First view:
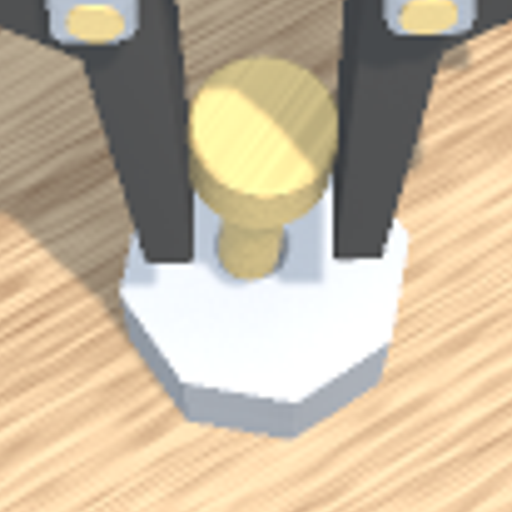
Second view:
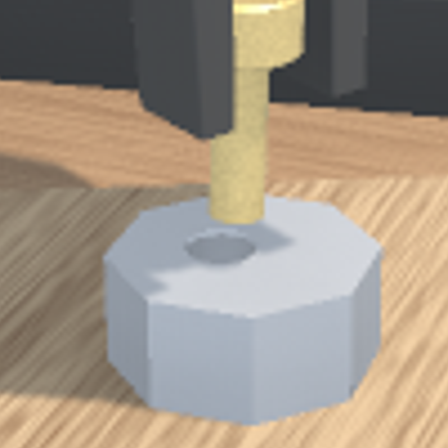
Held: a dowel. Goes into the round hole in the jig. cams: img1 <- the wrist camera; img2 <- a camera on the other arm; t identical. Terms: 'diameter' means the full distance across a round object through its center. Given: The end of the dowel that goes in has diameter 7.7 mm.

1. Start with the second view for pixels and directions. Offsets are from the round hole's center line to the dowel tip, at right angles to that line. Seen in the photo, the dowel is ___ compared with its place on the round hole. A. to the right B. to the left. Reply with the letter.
A
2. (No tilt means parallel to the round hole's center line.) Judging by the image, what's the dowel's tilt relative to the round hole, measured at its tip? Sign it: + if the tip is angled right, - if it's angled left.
-2°
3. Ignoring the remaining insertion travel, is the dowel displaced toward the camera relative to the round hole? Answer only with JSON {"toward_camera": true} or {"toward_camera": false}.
{"toward_camera": true}
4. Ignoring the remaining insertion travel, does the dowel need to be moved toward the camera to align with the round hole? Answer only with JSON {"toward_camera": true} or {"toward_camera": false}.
{"toward_camera": false}
